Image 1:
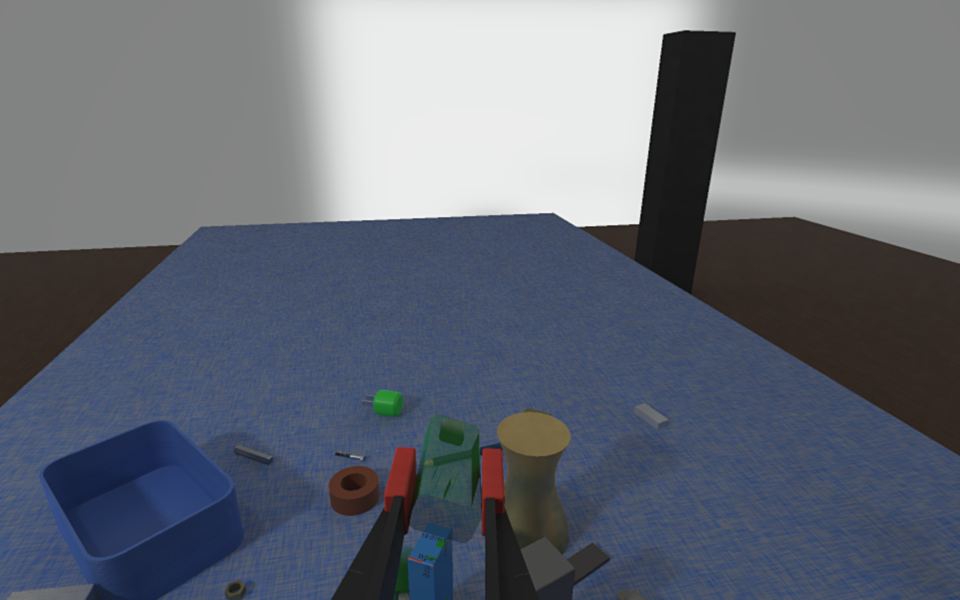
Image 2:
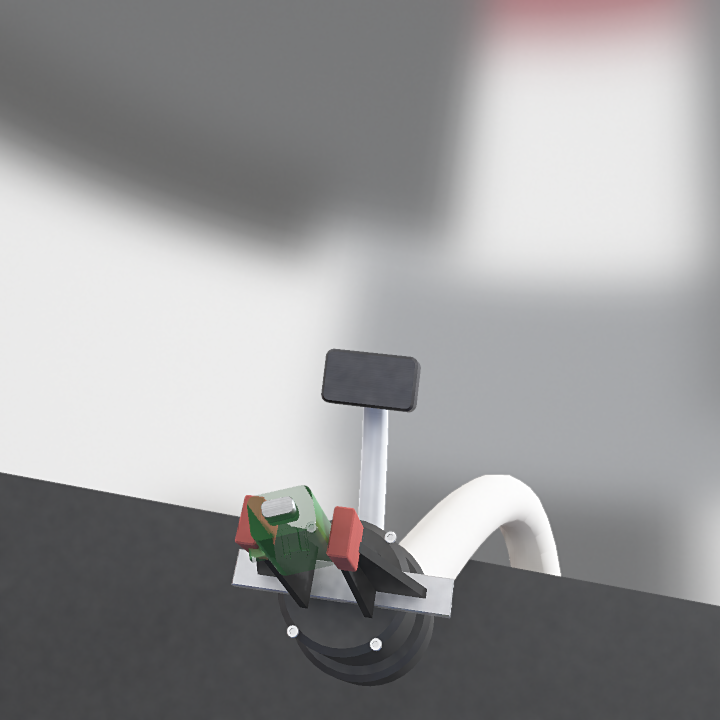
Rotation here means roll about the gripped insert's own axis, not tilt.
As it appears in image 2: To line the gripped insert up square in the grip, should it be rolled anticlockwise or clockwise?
clockwise
